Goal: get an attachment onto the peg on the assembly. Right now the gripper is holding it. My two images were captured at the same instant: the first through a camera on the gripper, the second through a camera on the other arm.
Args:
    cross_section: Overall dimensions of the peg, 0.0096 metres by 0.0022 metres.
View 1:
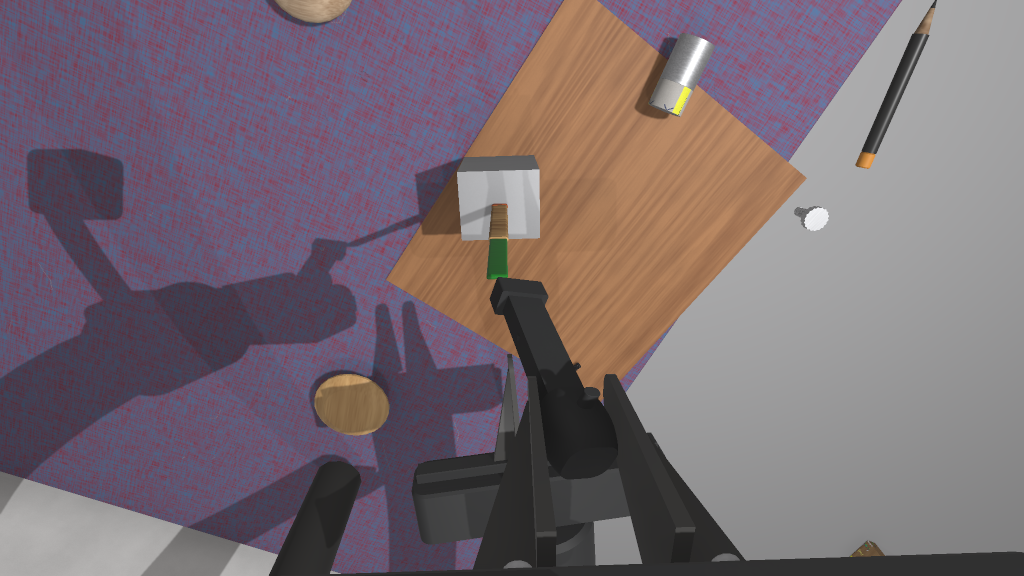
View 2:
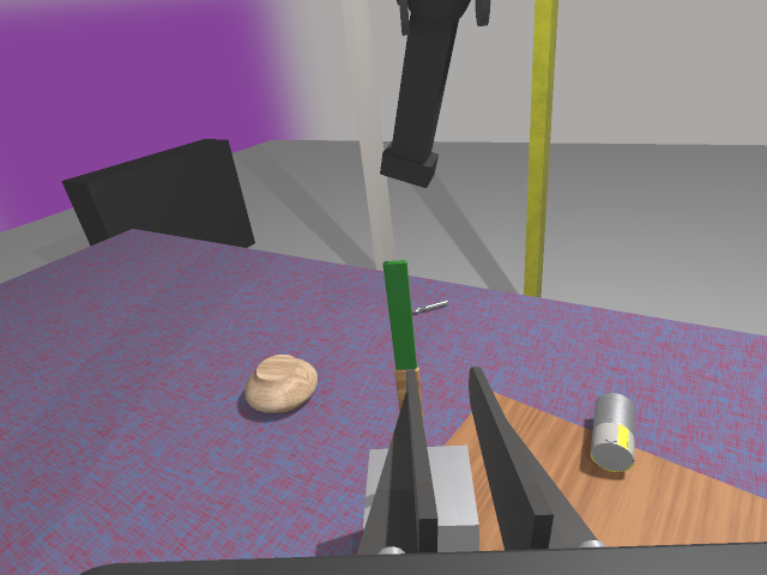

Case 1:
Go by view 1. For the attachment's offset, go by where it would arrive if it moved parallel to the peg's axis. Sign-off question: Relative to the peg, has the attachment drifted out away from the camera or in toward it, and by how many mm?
In toward the camera, 8 mm

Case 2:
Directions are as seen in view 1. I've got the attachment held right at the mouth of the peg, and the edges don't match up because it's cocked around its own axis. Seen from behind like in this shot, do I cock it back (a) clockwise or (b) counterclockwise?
b

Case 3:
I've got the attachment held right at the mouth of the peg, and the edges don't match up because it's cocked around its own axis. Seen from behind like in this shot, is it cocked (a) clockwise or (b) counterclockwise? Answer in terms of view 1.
a

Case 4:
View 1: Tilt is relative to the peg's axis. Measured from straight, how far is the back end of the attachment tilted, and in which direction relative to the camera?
15°, away from the camera

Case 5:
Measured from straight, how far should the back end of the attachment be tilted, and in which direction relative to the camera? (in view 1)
15°, toward the camera

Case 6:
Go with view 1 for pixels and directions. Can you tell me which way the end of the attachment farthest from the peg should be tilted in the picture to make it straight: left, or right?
Left

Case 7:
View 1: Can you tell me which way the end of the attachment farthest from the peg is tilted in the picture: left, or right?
Right

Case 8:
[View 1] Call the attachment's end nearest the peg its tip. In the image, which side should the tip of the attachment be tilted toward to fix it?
Right

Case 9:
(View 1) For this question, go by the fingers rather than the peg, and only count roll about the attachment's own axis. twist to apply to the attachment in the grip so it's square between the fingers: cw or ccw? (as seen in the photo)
ccw

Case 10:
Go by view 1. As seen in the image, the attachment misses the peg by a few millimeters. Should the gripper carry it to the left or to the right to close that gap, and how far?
To the left, 7 mm

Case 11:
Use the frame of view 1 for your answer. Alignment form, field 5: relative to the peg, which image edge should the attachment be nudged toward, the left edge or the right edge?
Left edge
